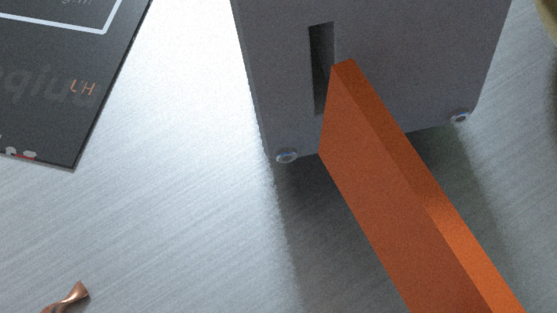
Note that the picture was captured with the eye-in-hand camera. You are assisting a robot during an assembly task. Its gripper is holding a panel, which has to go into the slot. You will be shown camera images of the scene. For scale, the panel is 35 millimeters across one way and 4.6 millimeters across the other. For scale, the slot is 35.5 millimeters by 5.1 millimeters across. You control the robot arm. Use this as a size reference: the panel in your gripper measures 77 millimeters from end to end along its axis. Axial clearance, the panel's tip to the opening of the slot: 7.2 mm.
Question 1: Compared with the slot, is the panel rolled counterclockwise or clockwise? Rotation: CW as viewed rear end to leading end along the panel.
Clockwise
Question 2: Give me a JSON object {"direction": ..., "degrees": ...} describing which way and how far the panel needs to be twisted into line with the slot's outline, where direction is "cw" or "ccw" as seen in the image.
{"direction": "ccw", "degrees": 7}
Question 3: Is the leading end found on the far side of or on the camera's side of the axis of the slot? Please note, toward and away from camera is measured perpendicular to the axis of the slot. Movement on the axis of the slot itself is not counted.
Far side
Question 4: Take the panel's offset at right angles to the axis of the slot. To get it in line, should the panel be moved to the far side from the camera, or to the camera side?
To the camera side, 3.6 mm.
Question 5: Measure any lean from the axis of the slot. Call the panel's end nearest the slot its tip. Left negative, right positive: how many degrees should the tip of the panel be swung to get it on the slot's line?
13°
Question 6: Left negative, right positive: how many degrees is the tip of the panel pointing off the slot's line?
-13°
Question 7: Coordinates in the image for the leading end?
(332, 109)
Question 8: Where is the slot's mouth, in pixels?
(323, 74)
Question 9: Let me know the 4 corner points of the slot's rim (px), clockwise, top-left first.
(308, 27), (334, 21), (336, 112), (315, 116)
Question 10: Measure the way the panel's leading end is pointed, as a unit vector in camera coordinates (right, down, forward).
[-0.41, -0.75, 0.52]
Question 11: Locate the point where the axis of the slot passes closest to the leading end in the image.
(332, 101)
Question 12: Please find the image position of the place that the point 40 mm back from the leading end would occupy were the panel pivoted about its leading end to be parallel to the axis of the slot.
(388, 290)
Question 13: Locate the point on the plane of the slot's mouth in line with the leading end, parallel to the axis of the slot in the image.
(324, 82)
